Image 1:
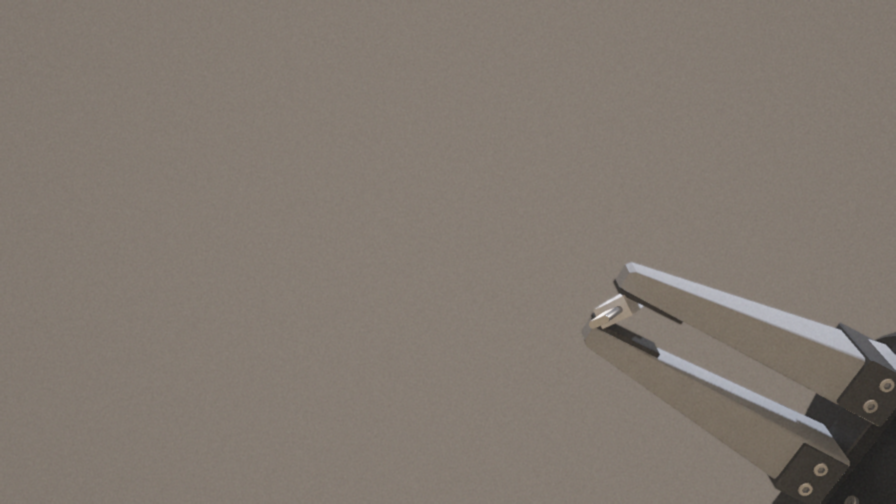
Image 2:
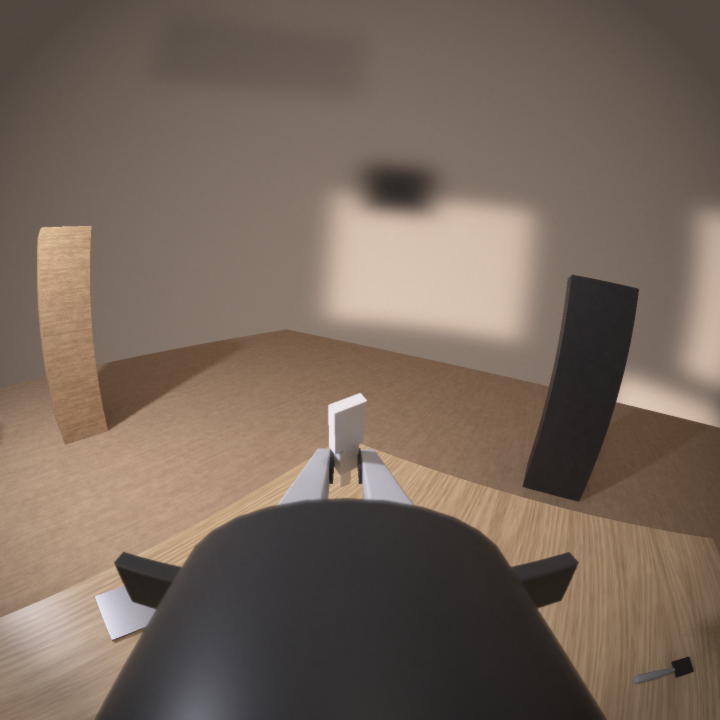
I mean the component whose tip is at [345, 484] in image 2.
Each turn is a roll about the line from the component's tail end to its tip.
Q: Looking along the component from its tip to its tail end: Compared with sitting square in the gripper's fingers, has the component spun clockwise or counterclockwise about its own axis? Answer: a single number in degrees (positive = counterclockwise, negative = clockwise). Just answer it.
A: -29.8
